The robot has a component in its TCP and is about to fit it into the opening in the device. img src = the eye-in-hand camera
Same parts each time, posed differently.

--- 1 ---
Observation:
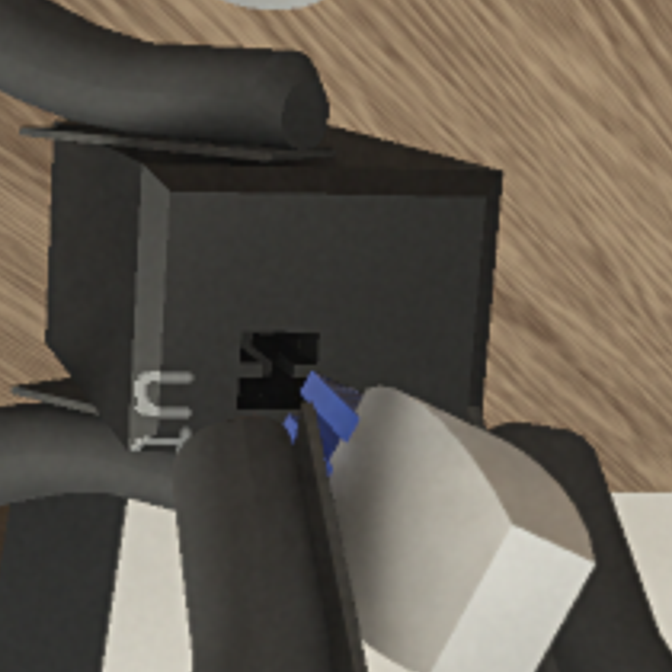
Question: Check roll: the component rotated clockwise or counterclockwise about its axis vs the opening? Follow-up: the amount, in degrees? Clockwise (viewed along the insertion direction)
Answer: clockwise, 24°

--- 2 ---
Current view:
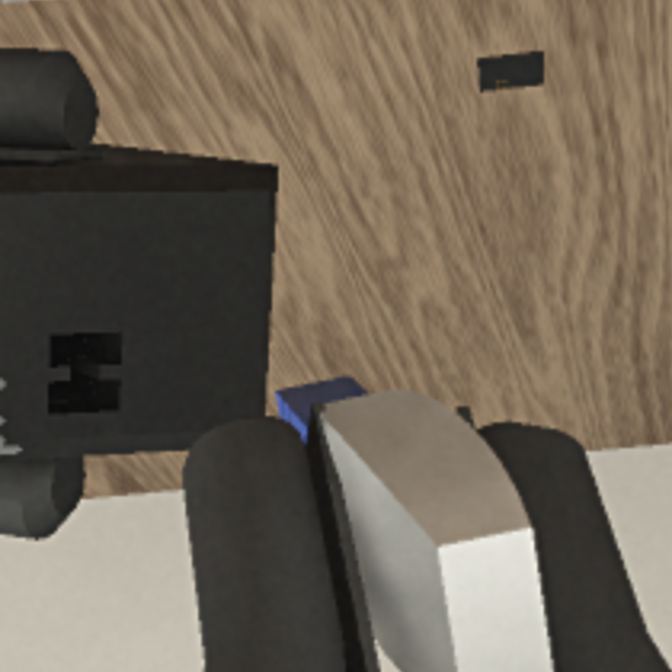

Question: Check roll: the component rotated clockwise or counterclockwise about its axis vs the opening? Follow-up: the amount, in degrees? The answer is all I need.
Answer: counterclockwise, 13°

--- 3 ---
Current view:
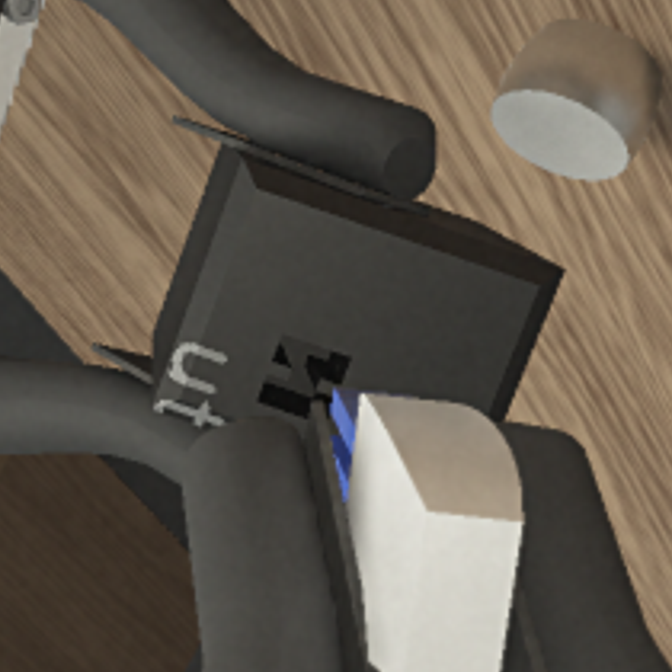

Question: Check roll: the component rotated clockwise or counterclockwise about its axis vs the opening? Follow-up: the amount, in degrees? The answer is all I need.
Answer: counterclockwise, 13°

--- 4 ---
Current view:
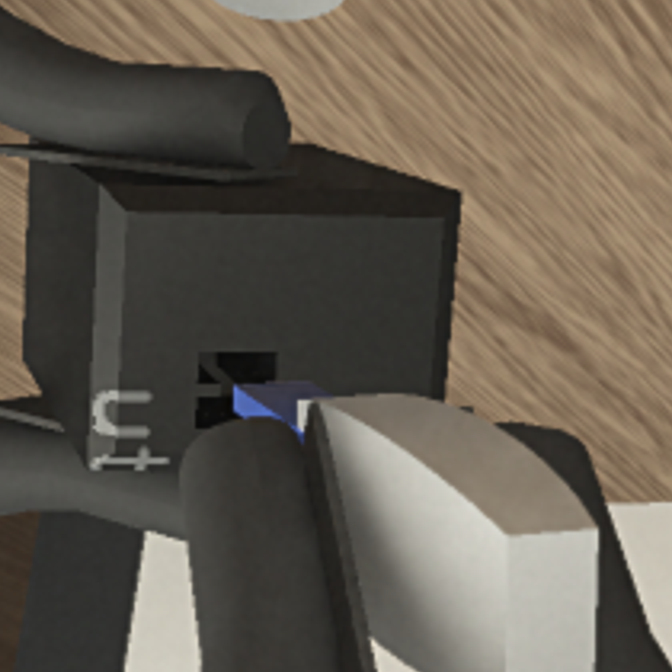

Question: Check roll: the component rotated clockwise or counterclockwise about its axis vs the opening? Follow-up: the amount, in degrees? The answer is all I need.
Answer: counterclockwise, 4°
